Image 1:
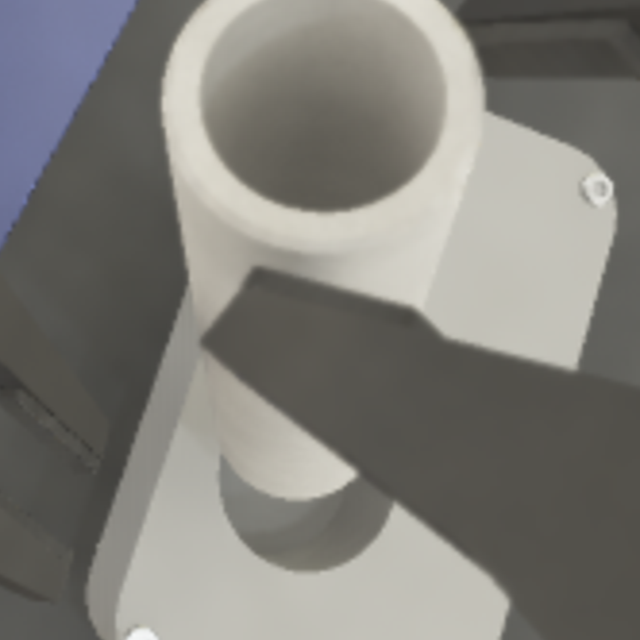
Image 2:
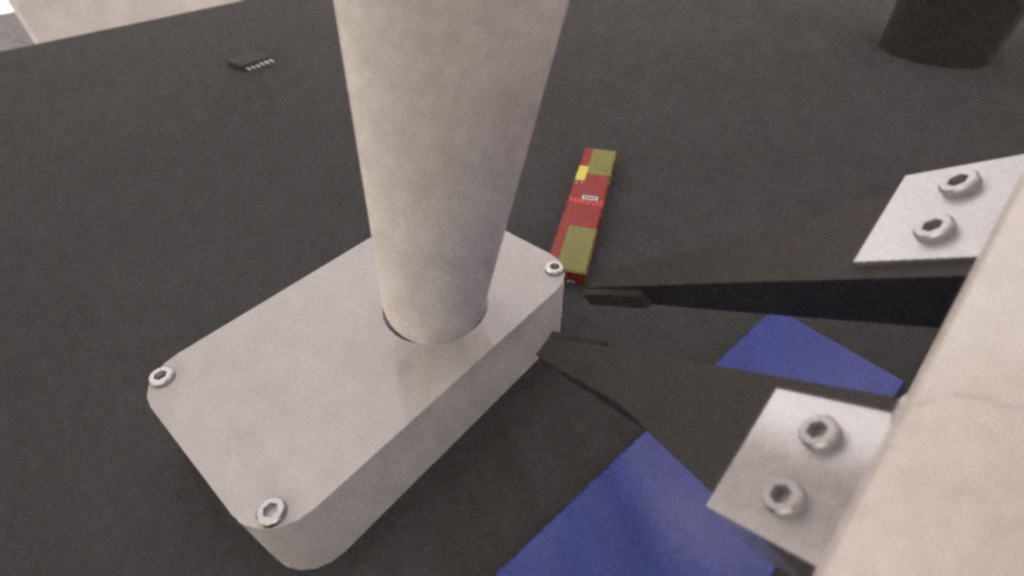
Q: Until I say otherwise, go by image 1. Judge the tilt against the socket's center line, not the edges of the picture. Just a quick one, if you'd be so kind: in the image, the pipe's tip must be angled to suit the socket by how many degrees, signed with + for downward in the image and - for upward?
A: -10°
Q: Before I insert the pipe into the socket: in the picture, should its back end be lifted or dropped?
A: Dropped
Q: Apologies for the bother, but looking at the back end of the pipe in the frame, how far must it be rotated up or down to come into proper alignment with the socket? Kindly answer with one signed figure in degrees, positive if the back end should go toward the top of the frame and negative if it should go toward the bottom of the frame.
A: -10°
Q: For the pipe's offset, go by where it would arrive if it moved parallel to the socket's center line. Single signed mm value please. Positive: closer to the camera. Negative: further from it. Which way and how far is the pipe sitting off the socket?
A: 8.8
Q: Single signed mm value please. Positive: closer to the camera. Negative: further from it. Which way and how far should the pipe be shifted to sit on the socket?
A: -8.8
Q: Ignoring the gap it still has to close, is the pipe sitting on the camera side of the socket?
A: Yes
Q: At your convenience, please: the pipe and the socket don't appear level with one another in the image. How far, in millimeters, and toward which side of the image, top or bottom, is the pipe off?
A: Toward the top, 8.4 mm
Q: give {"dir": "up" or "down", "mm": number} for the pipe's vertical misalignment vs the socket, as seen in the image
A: {"dir": "up", "mm": 8.4}
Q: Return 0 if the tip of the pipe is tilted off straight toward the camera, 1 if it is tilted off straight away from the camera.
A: 1
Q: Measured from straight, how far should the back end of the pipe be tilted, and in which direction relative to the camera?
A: 19°, away from the camera
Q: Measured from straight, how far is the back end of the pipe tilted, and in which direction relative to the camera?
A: 19°, toward the camera
